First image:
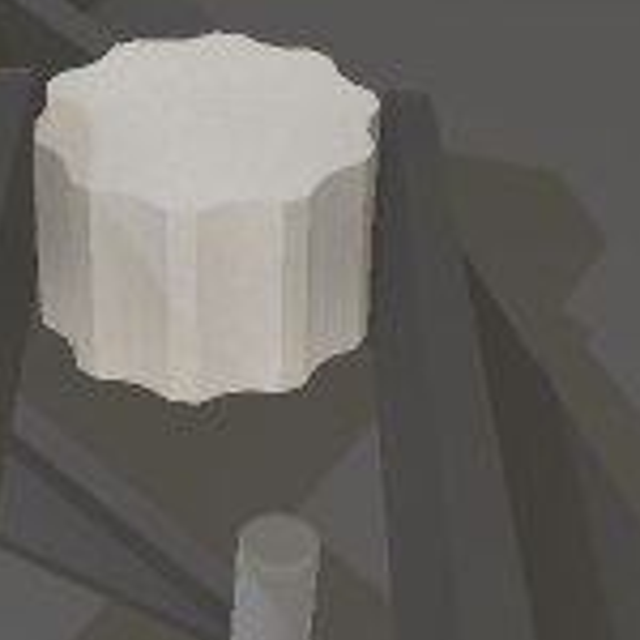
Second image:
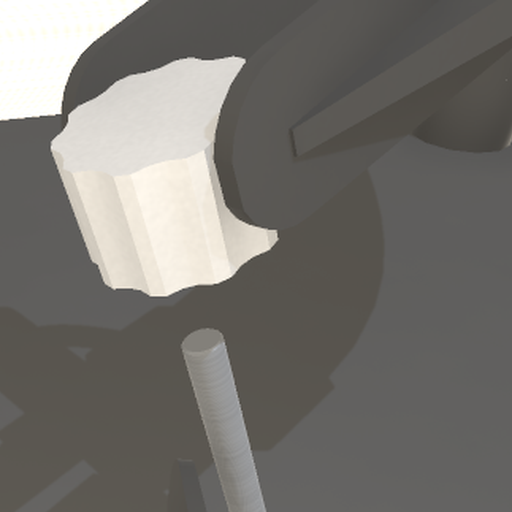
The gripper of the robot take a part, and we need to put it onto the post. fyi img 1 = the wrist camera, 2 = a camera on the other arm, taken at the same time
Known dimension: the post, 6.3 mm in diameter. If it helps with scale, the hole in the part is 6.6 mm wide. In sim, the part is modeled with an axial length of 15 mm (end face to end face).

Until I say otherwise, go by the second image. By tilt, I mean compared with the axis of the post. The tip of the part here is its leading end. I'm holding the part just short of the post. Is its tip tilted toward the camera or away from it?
Away from the camera.

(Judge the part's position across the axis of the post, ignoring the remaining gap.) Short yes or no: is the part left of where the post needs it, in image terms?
No

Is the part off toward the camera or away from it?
toward

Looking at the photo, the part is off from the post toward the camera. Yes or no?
Yes
